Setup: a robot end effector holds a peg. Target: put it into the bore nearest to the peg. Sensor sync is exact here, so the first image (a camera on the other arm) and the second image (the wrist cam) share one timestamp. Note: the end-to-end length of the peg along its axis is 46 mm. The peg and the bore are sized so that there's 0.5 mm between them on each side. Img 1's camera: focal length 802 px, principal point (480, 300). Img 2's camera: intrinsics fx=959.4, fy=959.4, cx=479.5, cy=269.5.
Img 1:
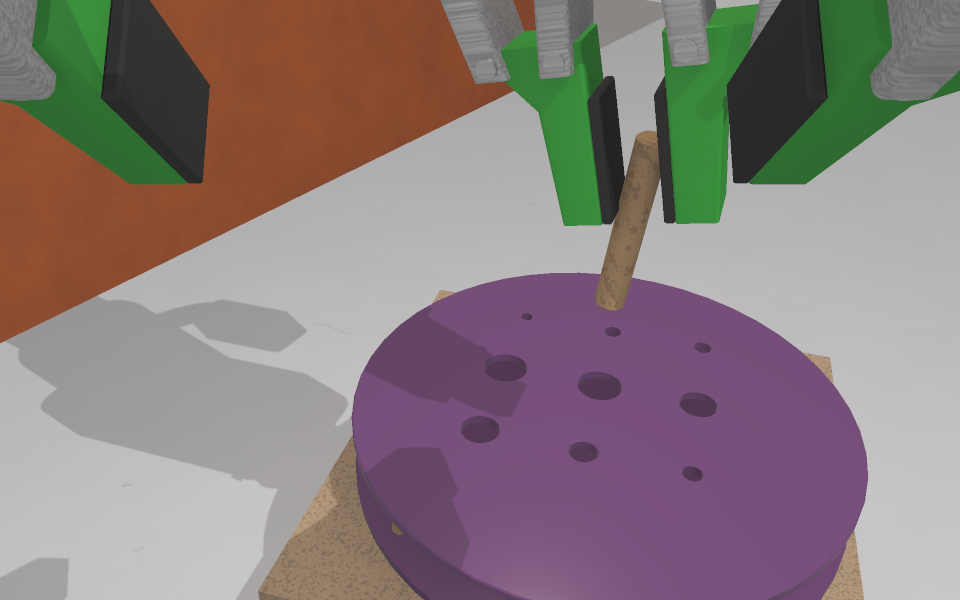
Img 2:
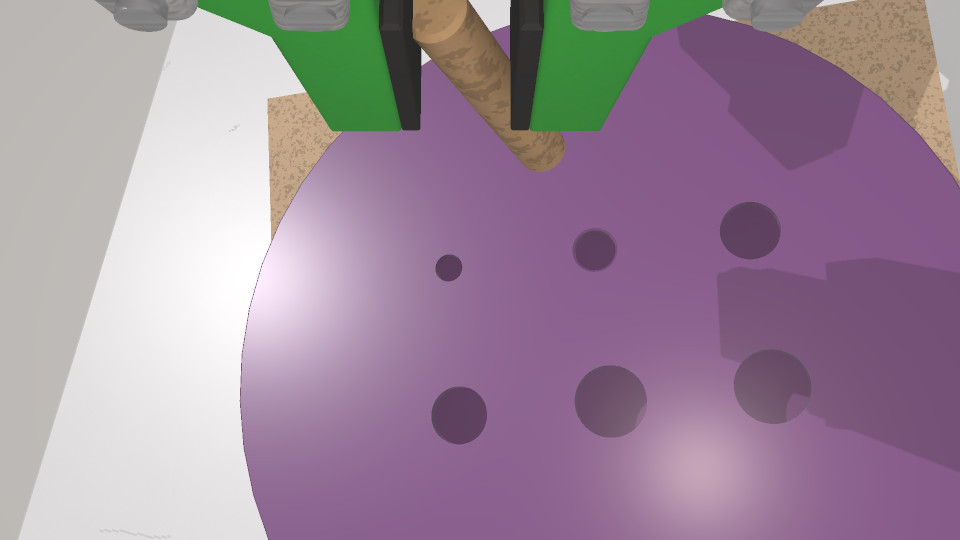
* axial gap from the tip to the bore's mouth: 0.055 m
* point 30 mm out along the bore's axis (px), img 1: (593, 371)
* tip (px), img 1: (608, 303)
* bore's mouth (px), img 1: (583, 450)
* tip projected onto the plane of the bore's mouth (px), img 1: (587, 461)
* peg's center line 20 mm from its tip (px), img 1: (626, 237)
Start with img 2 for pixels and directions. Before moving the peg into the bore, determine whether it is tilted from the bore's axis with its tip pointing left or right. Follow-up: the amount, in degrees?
6.4° right
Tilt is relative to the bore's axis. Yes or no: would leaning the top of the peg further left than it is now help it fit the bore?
no
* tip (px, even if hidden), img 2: (542, 150)
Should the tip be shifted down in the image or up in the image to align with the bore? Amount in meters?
0.004 m down
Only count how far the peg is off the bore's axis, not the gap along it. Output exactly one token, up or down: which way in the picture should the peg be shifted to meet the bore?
down
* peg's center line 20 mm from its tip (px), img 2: (504, 100)
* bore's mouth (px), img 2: (594, 249)
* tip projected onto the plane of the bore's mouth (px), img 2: (583, 233)
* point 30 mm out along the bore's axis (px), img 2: (577, 213)
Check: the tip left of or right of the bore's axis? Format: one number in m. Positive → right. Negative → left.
-0.002
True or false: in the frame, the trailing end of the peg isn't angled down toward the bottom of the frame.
True
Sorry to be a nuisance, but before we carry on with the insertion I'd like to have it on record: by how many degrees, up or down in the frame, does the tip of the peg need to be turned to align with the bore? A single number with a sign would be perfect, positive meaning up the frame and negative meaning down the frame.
+2.0°
